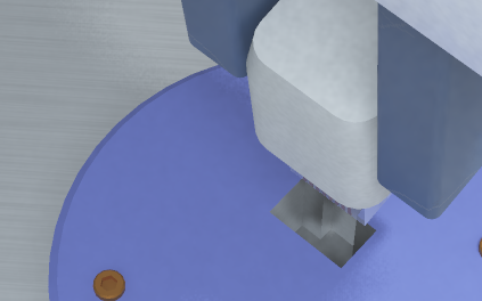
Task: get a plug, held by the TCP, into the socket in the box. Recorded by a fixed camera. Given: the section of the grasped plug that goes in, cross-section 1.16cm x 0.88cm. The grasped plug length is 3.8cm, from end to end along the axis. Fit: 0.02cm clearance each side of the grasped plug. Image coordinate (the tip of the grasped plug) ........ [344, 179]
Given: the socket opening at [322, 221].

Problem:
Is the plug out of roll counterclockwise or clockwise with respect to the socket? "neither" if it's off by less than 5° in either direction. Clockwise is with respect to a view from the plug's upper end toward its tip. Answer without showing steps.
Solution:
neither
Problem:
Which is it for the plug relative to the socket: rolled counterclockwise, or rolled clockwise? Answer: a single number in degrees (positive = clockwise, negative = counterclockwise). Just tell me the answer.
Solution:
-1.3
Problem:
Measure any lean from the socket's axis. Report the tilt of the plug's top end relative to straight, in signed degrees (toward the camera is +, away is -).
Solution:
+5.7°
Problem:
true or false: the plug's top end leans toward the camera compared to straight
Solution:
true
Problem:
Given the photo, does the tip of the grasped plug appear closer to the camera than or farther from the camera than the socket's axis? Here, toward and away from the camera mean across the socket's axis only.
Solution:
Closer
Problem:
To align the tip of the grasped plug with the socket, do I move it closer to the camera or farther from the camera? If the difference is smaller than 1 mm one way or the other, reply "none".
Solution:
none
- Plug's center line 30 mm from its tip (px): [340, 76]
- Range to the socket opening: 25.8 cm
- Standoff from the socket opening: 13.6 mm
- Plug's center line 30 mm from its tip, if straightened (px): [356, 53]
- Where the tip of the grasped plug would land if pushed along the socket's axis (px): [339, 227]
